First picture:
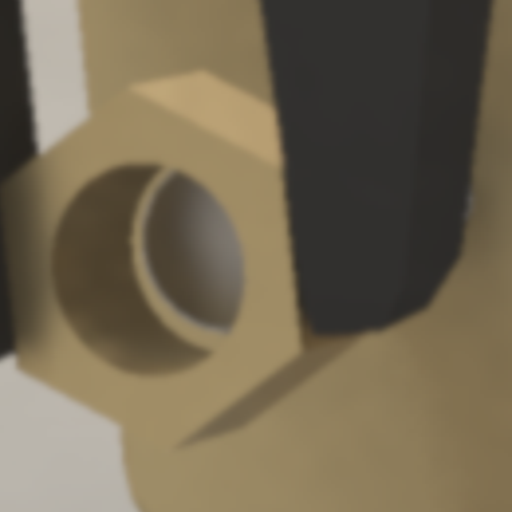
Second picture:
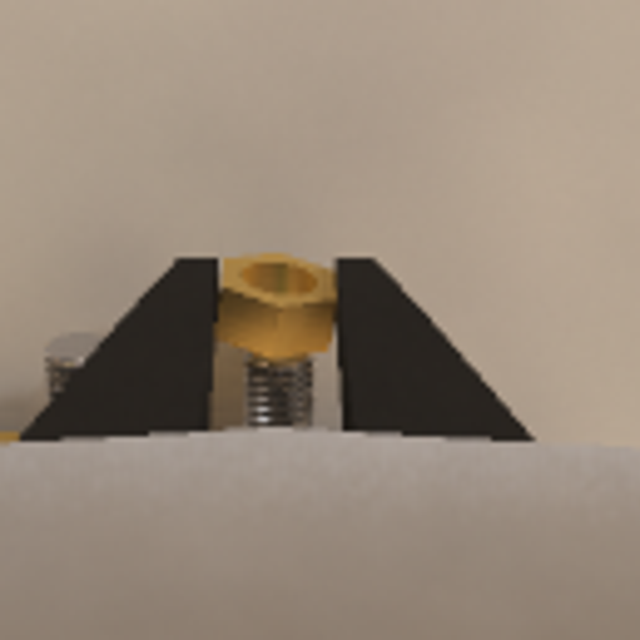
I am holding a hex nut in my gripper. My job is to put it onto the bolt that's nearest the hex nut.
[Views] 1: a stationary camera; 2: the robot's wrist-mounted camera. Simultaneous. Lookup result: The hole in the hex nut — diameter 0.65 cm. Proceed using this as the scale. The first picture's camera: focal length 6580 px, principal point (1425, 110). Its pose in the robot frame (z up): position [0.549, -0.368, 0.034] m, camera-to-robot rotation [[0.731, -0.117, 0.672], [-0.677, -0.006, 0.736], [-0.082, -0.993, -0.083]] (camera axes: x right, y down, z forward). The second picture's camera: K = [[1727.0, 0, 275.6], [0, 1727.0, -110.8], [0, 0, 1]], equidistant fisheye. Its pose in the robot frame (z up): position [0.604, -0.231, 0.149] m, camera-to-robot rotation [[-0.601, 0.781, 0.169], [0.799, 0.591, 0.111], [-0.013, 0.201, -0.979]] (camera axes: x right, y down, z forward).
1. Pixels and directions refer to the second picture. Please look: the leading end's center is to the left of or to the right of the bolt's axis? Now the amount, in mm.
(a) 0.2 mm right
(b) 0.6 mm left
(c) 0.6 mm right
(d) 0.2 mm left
b
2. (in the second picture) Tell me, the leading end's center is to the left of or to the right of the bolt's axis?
left
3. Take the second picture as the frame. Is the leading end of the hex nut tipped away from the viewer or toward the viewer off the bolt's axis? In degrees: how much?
0°
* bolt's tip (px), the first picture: (226, 242)
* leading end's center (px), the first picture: (227, 248)
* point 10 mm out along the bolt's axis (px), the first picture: (106, 281)
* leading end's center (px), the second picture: (272, 332)
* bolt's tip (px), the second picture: (279, 349)
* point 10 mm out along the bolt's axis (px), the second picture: (279, 242)
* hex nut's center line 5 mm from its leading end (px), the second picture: (279, 279)
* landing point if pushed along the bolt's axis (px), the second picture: (272, 349)
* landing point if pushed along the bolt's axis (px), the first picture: (246, 242)
